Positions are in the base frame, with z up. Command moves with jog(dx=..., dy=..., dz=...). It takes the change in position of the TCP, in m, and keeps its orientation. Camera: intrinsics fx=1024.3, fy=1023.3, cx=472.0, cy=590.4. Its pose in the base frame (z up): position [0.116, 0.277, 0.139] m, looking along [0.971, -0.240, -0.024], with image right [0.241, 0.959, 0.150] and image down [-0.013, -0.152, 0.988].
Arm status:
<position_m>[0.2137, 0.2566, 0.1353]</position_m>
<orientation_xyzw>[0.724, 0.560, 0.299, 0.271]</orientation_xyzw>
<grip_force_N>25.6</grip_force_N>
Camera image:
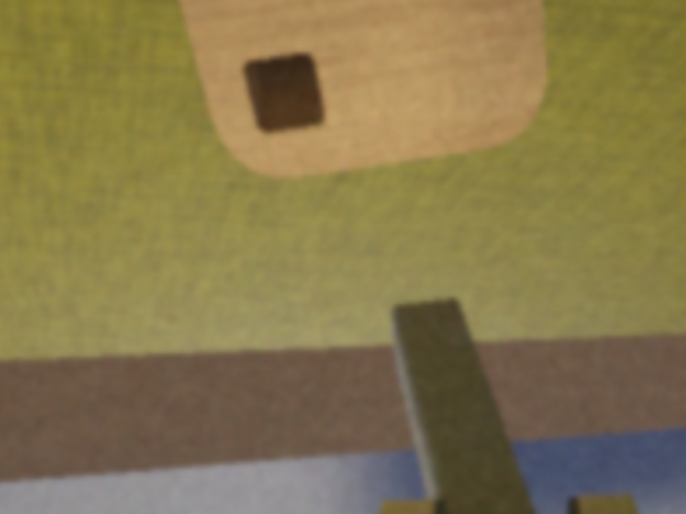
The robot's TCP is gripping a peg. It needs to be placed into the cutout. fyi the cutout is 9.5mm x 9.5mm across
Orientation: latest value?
[0.724, 0.560, 0.299, 0.271]
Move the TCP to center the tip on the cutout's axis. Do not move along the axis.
jog(dx=-0.0199, dy=-0.0093, dz=-0.0150)
